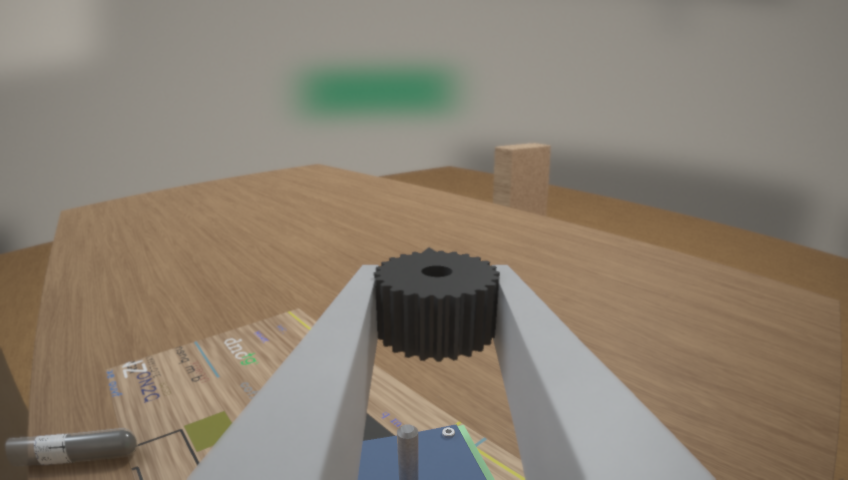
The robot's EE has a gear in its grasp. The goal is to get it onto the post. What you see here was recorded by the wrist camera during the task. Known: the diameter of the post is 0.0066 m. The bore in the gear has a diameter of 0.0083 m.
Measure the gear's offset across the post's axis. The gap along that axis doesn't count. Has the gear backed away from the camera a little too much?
Yes

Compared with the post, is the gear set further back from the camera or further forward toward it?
Further back
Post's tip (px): [407, 428]
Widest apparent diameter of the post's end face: 13 px
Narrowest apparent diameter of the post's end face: 9 px
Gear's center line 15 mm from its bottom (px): [436, 279]
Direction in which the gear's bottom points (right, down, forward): [0.00, 0.95, 0.32]
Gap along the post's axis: 32 mm
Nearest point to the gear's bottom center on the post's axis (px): [405, 338]
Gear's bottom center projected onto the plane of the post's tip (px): [434, 417]
